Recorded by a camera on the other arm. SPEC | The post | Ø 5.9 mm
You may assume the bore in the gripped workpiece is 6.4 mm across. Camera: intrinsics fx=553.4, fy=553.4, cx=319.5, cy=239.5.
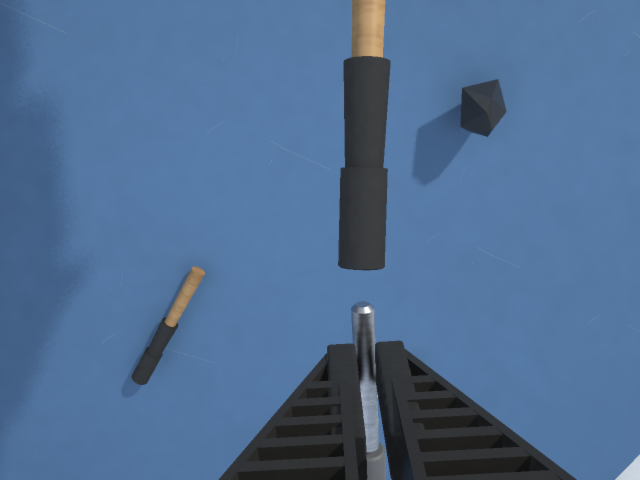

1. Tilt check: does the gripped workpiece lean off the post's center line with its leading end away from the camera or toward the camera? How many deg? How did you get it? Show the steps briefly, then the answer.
If it were straight, the gripped workpiece would be seen about 68° from end-on
It's seen about 82° from end-on
Its back end leans 82 - 68 = 14° away from the camera, so its leading end points toward the camera
=> 14 degrees toward
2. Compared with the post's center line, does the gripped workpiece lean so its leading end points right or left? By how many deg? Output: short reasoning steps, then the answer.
Leading end at (361, 267)
50 mm back along its center line: (367, 54)
If it were straight, that would be at (352, 48)
The difference has a component of 15.3 px right
At about 4.51 px/mm, that's 15.3 / 4.51 = 3.4 mm
Its back end leans asin(3.4 / 50) = 4° that way, so its leading end points left
=> 4 degrees left
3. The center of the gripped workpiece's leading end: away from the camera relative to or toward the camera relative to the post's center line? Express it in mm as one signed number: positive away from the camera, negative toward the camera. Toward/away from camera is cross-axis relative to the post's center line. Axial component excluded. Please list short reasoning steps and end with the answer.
Leading end at (361, 267), post at (362, 304)
Gap along the axis ≈ 10.8 mm
Pushed straight on, it lands at (363, 307)
Its miss has a component of 3.7 px toward the camera
Scale that way ≈ 1.76 px/mm
Offset = 3.7 / 1.76 = 2.1 mm
=> -2.1
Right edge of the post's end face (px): (369, 304)
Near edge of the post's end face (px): (362, 307)
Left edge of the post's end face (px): (355, 304)
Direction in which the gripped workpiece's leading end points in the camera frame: [-0.02, 1.00, 0.09]
